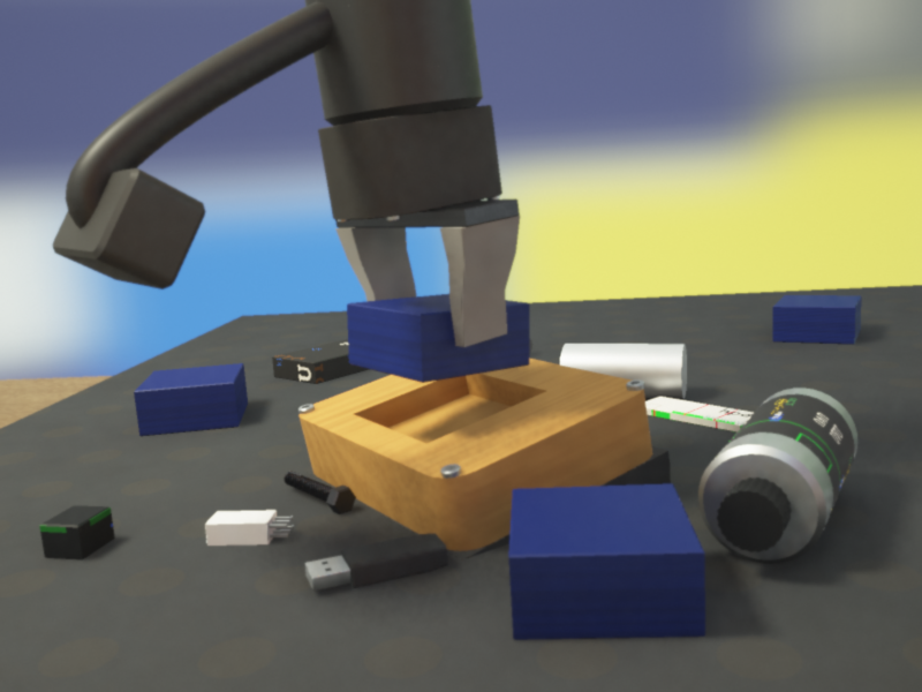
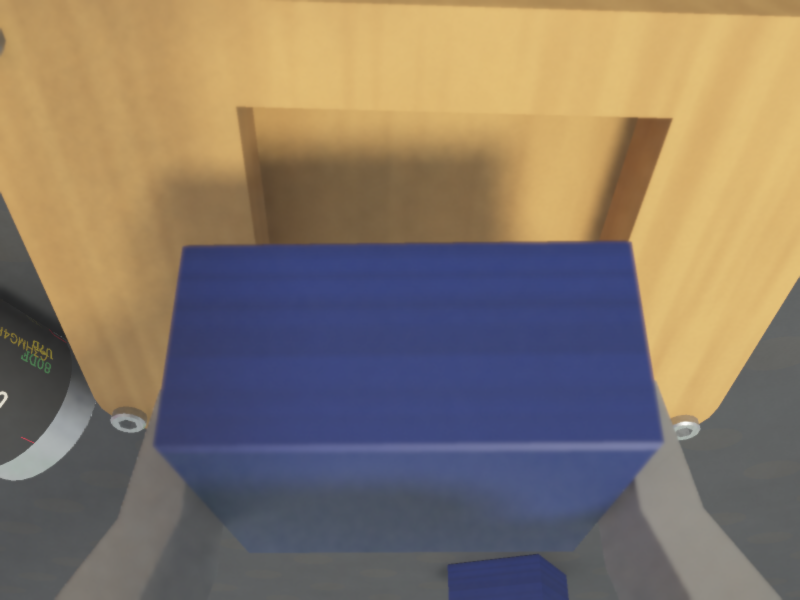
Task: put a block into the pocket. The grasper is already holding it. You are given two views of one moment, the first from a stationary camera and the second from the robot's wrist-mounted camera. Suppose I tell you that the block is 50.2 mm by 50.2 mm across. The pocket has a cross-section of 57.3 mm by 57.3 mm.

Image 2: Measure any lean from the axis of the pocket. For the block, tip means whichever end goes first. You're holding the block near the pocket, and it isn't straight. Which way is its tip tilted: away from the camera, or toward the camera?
toward
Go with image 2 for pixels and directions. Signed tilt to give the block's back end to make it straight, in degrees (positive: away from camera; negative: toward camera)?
-11.7°
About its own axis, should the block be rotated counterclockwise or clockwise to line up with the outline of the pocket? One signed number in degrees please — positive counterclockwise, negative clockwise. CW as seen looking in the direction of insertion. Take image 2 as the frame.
-3.2
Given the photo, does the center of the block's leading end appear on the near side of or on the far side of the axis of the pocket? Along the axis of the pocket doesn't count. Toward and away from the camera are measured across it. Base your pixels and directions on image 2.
near side
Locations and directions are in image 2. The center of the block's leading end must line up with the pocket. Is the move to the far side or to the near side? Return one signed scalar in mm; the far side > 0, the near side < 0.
4
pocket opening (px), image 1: (447, 402)
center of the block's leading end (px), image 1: (438, 365)
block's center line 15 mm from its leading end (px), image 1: (437, 326)
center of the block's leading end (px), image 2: (408, 337)
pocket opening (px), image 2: (440, 261)
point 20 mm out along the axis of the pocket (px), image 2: (445, 365)
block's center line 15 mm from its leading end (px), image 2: (408, 441)
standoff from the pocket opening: 18 mm
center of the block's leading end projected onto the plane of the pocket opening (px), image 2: (406, 243)
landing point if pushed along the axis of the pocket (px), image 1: (447, 408)
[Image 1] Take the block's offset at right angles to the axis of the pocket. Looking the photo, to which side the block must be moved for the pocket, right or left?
Right
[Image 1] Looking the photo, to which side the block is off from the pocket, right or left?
Left
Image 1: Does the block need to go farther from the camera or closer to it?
Farther from the camera, by 7 mm.
